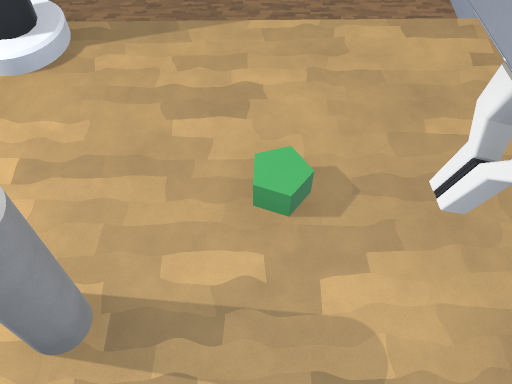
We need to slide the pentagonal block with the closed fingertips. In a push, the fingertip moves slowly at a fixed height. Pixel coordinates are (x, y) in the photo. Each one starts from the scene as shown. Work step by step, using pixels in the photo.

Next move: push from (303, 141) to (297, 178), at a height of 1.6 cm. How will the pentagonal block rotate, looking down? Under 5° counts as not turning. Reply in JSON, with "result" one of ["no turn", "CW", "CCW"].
Center of mass: (280, 180)
Looking along the push, its line passes 1.2 cm left of the center of mass.
Pushing on the left turns it clockwise.
Answer: {"result": "CW"}

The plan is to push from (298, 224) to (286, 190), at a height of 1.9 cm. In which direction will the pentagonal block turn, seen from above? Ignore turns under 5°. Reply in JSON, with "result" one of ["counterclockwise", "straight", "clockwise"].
Center of mass: (280, 180)
The line of the push goes through the center of mass.
That leaves almost no lever to turn it.
Answer: {"result": "straight"}

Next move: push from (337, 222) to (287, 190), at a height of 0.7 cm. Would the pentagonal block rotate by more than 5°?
Center of mass: (280, 180)
The line of the push goes through the center of mass.
That leaves almost no lever to turn it.
Answer: No.

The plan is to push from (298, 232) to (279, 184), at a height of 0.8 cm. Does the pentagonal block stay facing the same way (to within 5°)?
Center of mass: (280, 180)
The line of the push goes through the center of mass.
That leaves almost no lever to turn it.
Answer: Yes.

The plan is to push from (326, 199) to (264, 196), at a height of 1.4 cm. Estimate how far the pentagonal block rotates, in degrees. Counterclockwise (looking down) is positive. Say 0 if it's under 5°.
Center of mass: (280, 180)
Looking along the push, its line passes 1.5 cm left of the center of mass.
Pushing on the left turns it clockwise.
Answer: -43

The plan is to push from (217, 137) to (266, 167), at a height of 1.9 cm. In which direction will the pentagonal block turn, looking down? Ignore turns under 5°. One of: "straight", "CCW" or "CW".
Center of mass: (280, 180)
Looking along the push, its line passes 0.1 cm right of the center of mass.
That leaves almost no lever to turn it.
Answer: straight
